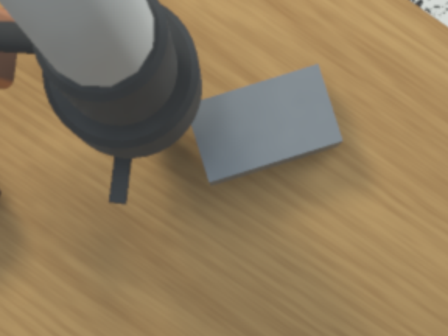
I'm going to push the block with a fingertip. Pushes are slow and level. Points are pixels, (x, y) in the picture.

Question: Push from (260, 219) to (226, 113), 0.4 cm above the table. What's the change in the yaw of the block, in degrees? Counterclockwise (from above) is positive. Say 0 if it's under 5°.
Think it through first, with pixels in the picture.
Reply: In the picture, it goes mostly up.
The center of mass is at (263, 126).
The push's line passes left of the center of mass.
Pushing up, left of the center of mass, turns it clockwise.
Answer: -50
